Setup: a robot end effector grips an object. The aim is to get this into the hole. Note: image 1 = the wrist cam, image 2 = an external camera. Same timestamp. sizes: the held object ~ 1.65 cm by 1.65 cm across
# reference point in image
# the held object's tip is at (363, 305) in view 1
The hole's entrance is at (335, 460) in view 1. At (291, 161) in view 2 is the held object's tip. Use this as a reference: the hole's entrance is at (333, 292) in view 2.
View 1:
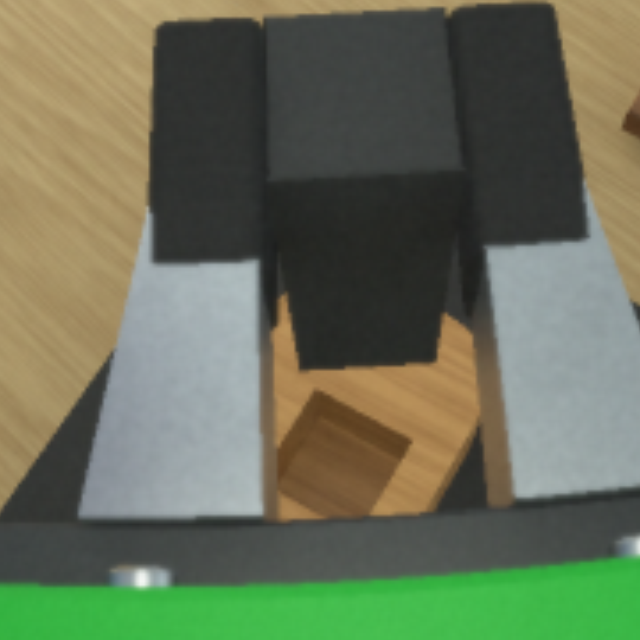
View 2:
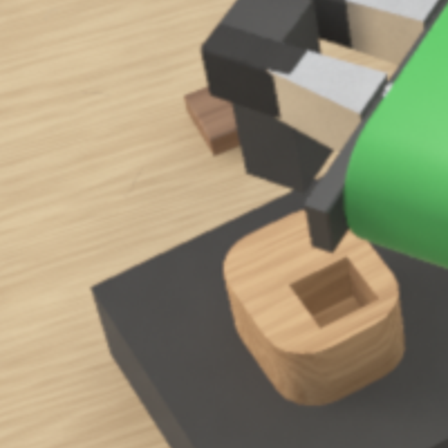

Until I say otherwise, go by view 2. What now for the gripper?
Turn the object 33.1 degrees clockwise, as seen from its top. Move the object 5 mm right and 10 mm toward the camera. Then slide it straight in.
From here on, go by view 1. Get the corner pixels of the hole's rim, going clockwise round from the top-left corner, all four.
(315, 387), (413, 440), (356, 536), (257, 480)
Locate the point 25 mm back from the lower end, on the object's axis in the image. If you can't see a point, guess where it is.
(362, 221)
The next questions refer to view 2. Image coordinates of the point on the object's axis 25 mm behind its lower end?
(279, 92)
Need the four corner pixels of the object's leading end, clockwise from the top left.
(278, 129), (336, 148), (304, 194), (246, 175)
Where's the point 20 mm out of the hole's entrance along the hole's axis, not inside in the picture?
(325, 243)
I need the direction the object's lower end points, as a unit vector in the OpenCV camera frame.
[0.01, 0.65, 0.76]
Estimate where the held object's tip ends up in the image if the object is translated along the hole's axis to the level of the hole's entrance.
(310, 266)
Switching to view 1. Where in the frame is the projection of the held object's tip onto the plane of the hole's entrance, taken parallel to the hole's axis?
(365, 399)
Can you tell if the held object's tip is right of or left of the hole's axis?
Right
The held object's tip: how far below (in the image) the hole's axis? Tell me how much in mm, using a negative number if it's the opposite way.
-10
